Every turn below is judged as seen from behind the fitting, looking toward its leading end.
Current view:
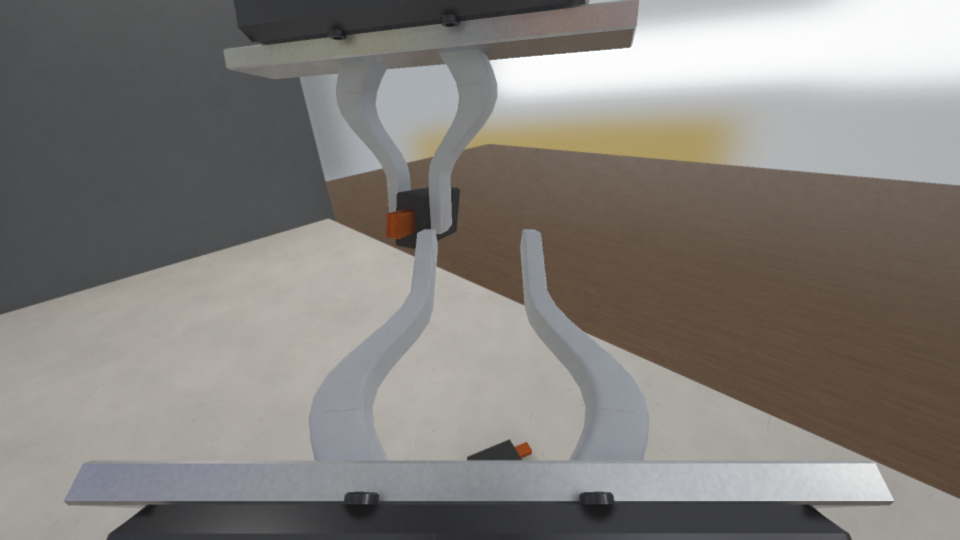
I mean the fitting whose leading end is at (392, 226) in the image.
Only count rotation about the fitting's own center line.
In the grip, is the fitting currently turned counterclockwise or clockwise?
Counterclockwise
